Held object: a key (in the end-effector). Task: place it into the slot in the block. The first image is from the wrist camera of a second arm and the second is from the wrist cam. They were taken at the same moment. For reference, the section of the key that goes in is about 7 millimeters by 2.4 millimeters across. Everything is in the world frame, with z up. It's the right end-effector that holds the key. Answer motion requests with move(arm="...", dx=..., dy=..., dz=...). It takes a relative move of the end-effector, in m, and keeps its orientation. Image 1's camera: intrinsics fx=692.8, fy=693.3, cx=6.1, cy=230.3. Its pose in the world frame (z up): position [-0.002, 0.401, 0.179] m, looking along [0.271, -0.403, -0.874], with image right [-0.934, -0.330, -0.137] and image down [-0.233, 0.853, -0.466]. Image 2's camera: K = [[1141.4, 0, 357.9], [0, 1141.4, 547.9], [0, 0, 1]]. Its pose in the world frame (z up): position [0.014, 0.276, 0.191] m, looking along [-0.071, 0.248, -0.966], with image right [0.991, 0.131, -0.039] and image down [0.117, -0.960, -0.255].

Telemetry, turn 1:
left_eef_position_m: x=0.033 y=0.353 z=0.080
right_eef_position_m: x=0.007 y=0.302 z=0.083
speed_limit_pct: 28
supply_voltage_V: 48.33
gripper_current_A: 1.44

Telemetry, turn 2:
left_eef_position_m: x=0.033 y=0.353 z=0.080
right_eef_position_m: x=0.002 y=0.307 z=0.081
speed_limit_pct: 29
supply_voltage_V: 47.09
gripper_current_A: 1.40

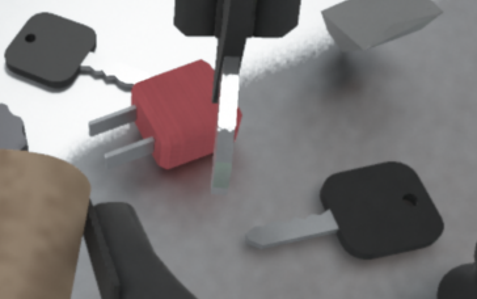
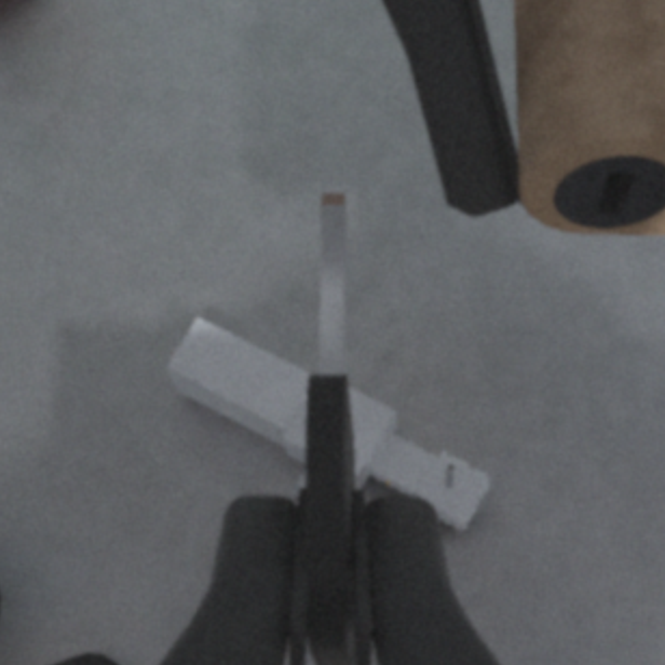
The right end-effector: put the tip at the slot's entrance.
move(arm="right", dx=0.030, dy=0.005, dz=-0.001)
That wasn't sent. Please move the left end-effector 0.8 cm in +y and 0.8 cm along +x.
move(arm="left", dx=0.008, dy=0.008, dz=0.000)
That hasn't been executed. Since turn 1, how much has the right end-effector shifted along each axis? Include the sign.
x=-0.005 y=0.005 z=-0.002
